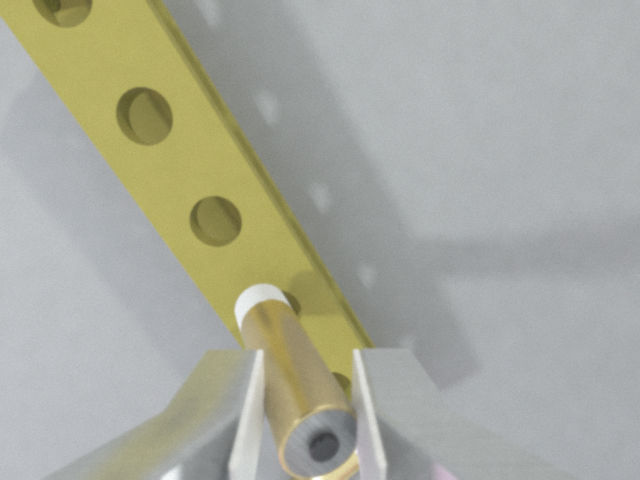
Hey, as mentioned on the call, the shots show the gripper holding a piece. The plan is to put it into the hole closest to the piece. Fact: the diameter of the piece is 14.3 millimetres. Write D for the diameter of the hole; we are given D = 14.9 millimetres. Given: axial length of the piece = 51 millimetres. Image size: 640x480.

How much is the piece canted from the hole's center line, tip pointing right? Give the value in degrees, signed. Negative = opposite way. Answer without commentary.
-18
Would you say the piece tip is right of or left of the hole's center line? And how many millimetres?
Left, 5.1 mm
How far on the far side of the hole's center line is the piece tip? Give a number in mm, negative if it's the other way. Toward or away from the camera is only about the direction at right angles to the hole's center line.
-4.5
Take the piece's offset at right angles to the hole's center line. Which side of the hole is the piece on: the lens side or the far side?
the lens side
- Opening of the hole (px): (277, 312)
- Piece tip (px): (260, 307)
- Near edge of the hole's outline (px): (282, 290)
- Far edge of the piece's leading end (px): (255, 329)
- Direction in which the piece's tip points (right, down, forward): [-0.34, -0.28, 0.90]
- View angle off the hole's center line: 26 degrees
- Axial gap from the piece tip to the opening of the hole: 7.9 mm
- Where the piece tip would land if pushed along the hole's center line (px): (264, 295)
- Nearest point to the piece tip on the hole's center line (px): (275, 324)
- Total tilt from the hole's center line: 19 degrees
